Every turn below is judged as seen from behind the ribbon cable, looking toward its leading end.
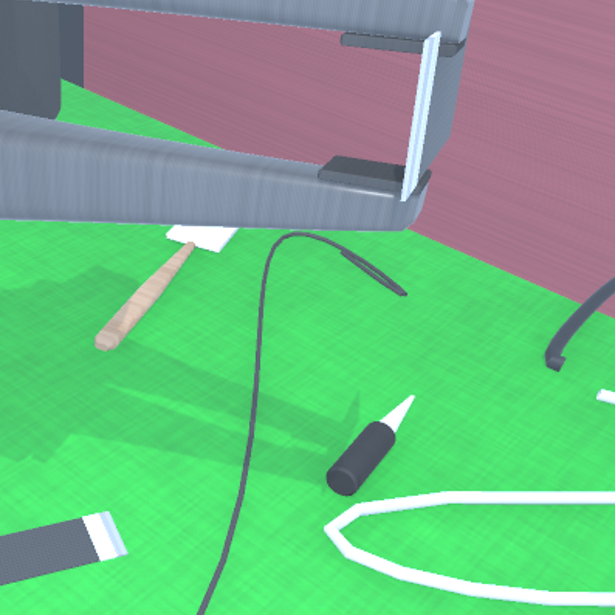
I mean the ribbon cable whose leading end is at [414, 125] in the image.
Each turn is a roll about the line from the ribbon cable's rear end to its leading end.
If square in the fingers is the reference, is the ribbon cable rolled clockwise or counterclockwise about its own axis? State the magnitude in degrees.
Clockwise, 5°
